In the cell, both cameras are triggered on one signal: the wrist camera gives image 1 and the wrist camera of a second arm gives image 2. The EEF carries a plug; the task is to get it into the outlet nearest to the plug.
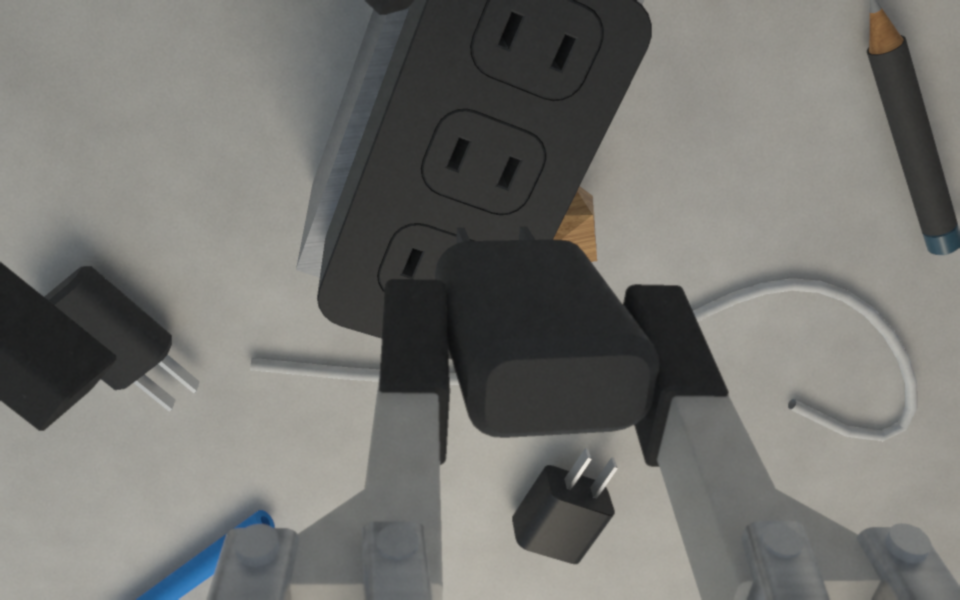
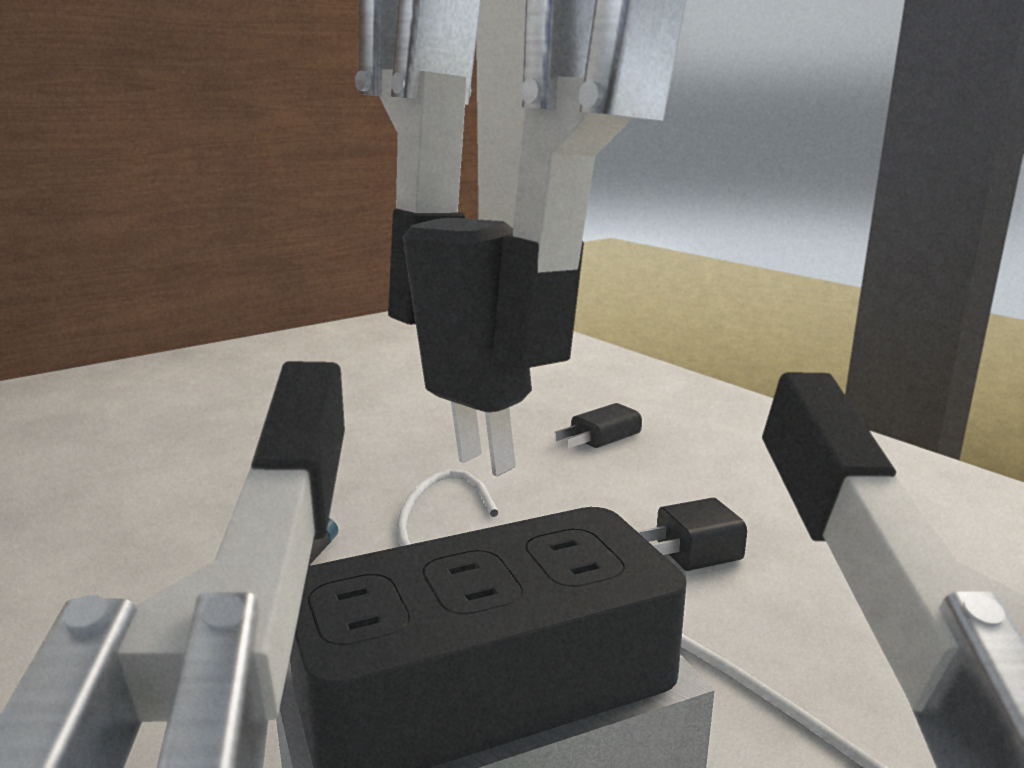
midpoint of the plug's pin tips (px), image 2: (487,465)
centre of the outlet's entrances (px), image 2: (471,580)
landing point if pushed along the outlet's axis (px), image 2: (488,576)
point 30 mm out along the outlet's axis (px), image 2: (469,475)
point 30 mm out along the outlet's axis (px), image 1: (498,217)
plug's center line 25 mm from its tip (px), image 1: (516,292)
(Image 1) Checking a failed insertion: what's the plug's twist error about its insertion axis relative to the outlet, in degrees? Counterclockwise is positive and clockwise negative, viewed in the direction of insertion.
20°
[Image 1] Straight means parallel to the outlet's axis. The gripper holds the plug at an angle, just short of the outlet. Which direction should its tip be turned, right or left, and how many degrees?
Right, 5 degrees
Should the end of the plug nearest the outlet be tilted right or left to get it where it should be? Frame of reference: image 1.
right
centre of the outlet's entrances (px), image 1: (483,163)
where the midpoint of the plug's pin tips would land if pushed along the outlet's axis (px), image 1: (476,181)
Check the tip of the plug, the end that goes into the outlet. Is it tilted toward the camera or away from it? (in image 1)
Away from it
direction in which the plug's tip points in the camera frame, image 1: [-0.17, -0.42, 0.89]
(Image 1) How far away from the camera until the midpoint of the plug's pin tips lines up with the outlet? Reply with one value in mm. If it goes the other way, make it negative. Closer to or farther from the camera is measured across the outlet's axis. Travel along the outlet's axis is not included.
-3.8
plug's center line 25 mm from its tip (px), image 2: (475,370)
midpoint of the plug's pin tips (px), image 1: (491,241)
